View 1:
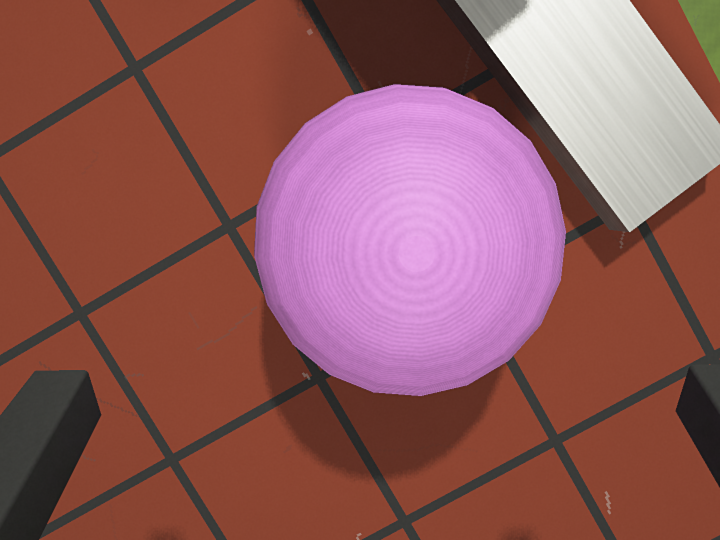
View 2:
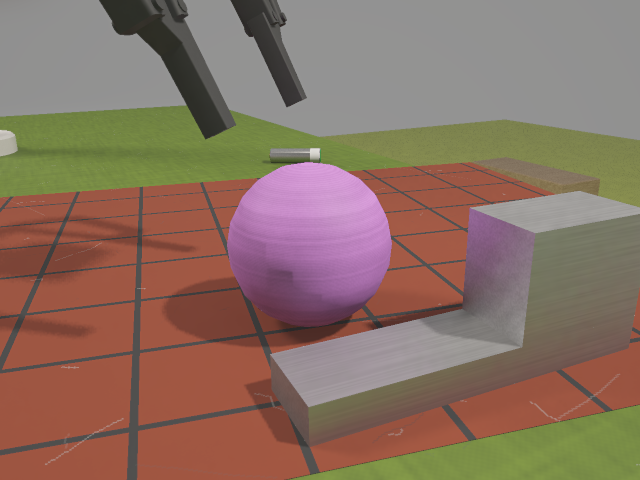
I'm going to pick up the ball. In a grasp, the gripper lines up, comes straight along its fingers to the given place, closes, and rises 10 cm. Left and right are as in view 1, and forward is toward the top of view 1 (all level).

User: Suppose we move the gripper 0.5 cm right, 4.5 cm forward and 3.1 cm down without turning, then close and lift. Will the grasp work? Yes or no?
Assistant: No

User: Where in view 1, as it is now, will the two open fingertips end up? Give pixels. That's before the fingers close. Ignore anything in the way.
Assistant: (181, 116) and (644, 108)

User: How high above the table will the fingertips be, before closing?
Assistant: 5.7 cm

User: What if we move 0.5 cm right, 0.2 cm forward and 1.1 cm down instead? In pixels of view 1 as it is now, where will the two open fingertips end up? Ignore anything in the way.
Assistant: (154, 362) and (683, 357)
